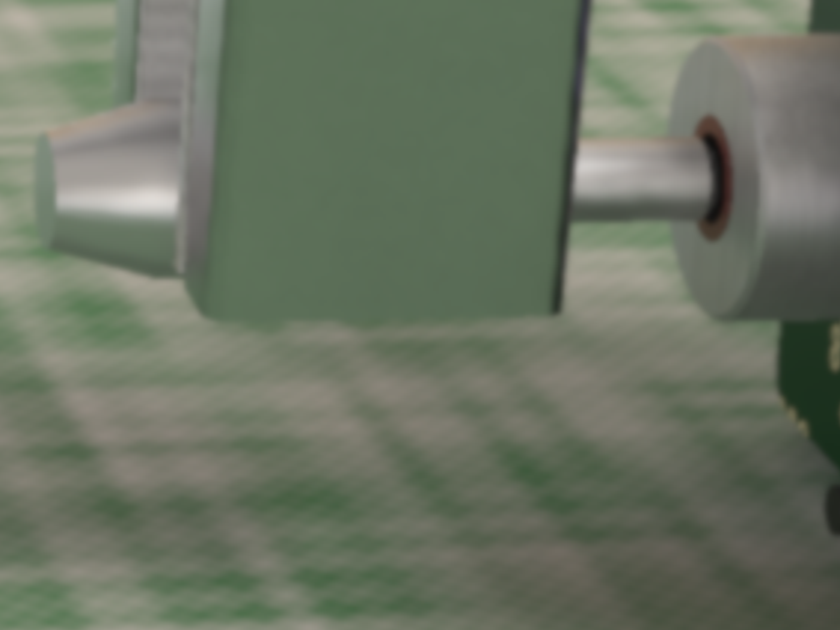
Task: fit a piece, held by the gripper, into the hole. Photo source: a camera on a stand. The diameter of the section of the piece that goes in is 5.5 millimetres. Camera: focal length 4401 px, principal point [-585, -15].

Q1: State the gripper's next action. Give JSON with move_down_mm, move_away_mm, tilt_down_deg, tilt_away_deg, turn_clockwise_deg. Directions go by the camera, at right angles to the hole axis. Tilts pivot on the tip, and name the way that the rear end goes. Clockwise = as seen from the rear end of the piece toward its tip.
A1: {"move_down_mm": 0.0, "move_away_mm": 0.0, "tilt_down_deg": 0, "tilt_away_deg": 0, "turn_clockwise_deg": 0}
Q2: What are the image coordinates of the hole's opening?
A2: [710, 178]
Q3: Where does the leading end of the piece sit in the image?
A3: [708, 178]
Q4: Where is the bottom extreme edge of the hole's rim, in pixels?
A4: [712, 225]
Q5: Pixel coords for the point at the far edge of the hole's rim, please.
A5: [695, 178]
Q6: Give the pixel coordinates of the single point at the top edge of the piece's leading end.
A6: [707, 149]
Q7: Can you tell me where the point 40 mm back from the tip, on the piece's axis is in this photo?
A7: [103, 189]
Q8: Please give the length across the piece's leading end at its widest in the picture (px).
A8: 59 px
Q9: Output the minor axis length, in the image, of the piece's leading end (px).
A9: 20 px
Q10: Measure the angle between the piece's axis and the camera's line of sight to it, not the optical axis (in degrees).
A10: 71 degrees
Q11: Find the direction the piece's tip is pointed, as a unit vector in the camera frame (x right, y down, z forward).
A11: [1.00, -0.02, 0.05]
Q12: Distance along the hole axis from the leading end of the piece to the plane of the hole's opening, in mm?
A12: 0.2 mm
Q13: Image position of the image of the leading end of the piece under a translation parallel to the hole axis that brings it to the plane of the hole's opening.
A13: [710, 178]
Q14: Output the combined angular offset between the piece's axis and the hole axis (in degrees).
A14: 0 degrees
